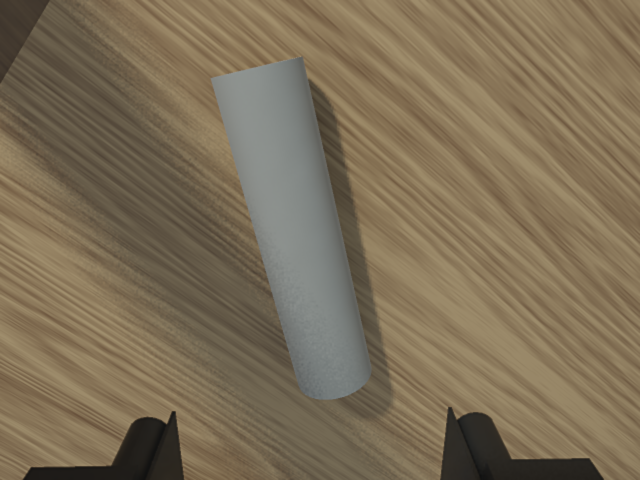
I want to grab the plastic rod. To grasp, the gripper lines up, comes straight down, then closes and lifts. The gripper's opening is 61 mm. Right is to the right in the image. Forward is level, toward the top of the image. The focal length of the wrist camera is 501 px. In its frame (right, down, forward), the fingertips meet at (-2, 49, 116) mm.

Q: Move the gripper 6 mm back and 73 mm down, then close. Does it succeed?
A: No

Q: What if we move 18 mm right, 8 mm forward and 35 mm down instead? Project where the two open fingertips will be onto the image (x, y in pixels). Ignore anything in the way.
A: (270, 339) and (477, 336)

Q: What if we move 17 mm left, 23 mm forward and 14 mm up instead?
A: (59, 414) and (383, 409)

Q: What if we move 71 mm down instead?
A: (227, 305) and (394, 303)

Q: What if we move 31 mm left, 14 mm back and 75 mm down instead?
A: (150, 333) and (310, 332)

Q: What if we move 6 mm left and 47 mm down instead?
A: (197, 342) and (388, 340)
